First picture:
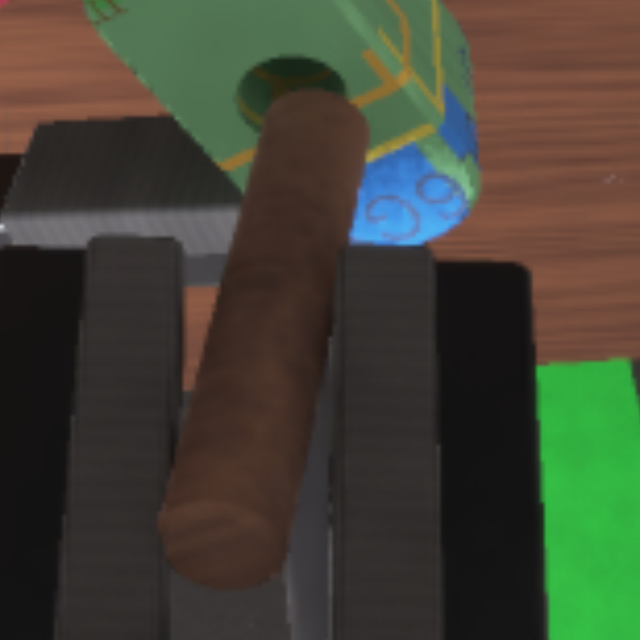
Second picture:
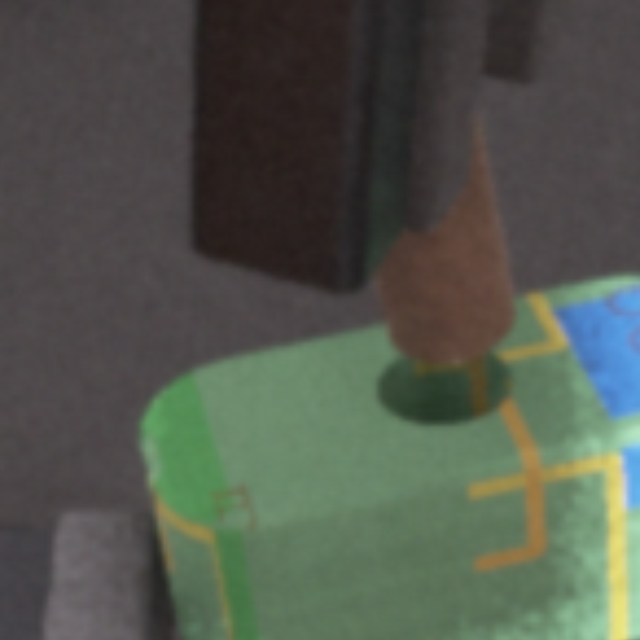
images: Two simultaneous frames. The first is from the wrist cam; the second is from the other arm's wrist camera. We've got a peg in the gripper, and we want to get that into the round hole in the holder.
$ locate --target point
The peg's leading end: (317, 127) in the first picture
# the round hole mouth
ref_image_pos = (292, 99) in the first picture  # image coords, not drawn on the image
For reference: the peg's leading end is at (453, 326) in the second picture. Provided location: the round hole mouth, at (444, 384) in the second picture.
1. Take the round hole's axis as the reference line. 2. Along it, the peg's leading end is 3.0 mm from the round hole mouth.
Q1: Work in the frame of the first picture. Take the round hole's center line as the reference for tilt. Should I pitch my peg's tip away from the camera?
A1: No.

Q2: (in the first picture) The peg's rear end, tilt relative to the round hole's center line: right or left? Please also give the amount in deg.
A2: Left, 8°

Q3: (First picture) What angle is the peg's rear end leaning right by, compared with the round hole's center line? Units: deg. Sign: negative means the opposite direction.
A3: -8

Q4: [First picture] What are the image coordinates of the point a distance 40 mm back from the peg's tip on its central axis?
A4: (225, 526)

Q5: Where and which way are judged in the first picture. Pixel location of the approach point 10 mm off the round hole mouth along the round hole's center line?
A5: (290, 188)

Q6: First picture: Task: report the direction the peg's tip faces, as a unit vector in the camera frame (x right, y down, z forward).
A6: [0.16, -0.71, 0.68]

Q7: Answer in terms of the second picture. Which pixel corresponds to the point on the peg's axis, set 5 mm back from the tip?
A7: (439, 265)

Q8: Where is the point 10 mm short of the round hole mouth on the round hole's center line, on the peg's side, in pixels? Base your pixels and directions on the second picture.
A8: (433, 249)

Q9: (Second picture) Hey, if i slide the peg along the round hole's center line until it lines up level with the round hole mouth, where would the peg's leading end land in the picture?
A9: (456, 366)

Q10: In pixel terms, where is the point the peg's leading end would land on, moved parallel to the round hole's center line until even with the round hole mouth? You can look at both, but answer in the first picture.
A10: (317, 101)
